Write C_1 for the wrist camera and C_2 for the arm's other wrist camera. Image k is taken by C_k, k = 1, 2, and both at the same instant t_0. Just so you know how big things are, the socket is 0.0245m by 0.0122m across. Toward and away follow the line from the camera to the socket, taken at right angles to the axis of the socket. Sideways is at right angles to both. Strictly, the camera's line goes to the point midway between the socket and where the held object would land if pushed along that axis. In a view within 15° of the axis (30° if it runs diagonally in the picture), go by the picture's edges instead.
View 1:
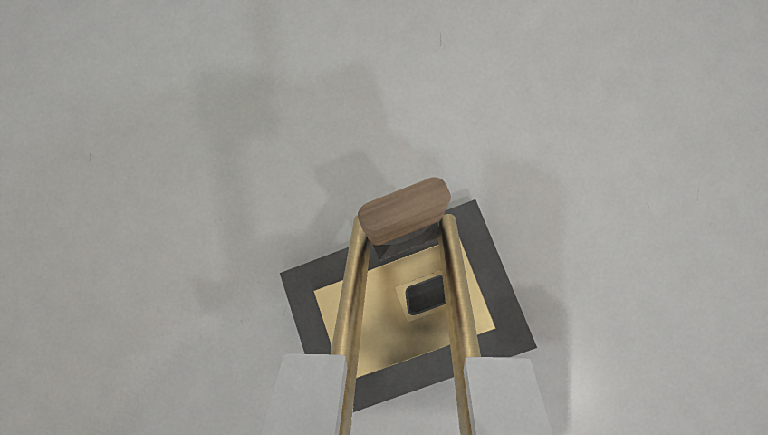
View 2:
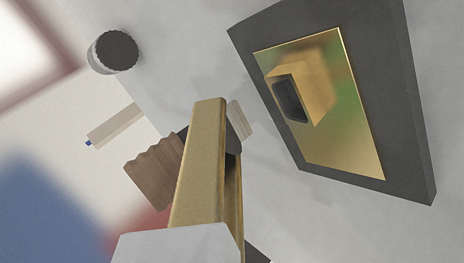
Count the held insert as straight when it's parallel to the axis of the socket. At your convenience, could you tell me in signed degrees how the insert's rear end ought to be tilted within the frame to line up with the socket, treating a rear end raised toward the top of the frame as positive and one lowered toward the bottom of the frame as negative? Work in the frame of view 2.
-5°
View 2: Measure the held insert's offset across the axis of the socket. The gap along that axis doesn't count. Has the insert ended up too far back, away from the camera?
Yes
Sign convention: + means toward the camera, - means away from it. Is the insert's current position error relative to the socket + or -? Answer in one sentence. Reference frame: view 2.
The error is -.
